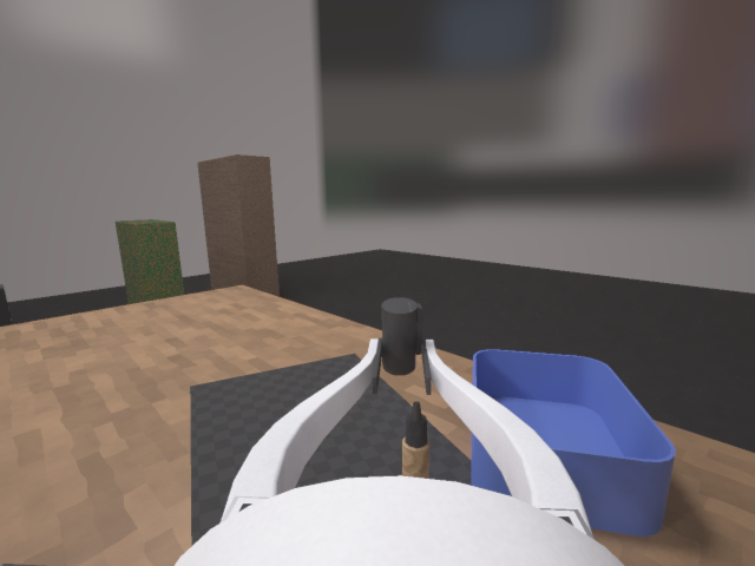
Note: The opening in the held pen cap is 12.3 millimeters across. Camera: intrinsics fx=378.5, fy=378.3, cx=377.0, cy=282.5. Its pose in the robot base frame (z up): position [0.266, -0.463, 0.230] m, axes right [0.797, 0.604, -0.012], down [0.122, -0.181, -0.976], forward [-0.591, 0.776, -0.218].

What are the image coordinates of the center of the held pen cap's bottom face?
(399, 365)
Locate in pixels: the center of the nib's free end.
(416, 403)
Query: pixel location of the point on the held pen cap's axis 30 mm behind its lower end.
(399, 311)
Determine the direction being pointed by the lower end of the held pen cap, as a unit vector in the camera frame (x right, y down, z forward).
[0.02, 0.91, 0.40]
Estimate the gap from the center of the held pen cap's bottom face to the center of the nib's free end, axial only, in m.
0.020 m
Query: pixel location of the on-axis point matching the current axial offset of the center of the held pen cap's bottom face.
(417, 366)
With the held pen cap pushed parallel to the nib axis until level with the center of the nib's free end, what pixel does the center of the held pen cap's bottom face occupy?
(399, 402)
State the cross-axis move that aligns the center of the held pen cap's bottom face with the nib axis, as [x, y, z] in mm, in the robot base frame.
[7.2, 4.9, 0.0]
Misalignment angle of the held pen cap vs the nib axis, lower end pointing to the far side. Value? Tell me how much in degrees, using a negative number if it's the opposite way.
11
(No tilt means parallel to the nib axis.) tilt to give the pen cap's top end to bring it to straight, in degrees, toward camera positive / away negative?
-11°
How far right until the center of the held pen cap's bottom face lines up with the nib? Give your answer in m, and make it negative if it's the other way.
0.009
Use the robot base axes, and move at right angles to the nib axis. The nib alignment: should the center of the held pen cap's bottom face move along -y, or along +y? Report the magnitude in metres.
+y, 0.005 m
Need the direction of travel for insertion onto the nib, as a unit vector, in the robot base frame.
[0.00, 0.00, -1.00]
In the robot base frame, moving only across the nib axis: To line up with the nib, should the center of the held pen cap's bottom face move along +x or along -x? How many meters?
+x, 0.007 m
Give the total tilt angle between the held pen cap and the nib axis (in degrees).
11°
